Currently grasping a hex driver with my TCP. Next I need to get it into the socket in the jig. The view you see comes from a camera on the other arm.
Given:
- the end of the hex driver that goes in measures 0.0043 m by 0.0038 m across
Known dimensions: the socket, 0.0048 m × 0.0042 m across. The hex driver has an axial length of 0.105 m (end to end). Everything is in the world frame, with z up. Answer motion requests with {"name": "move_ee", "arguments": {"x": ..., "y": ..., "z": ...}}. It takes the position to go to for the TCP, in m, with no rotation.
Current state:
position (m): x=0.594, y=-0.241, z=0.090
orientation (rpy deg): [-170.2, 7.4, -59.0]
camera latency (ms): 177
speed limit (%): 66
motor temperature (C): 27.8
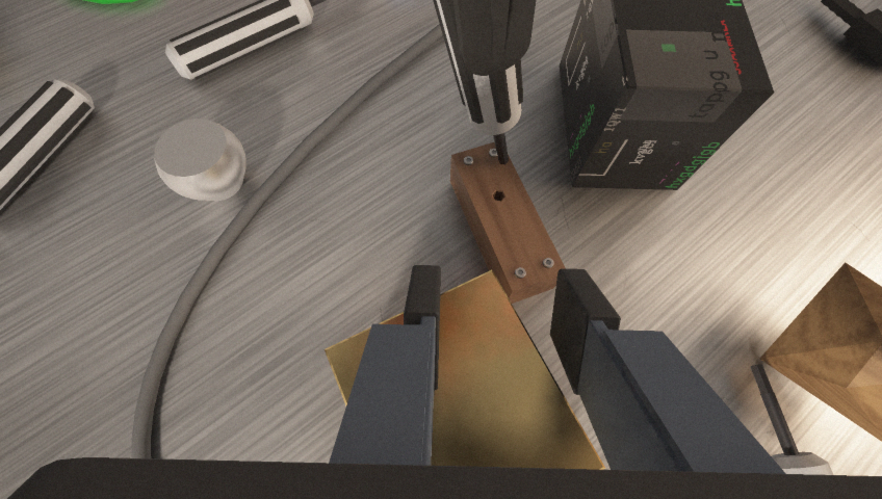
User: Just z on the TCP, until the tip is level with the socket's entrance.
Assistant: {"name": "move_ee", "arguments": {"x": 0.594, "y": -0.241, "z": 0.088}}
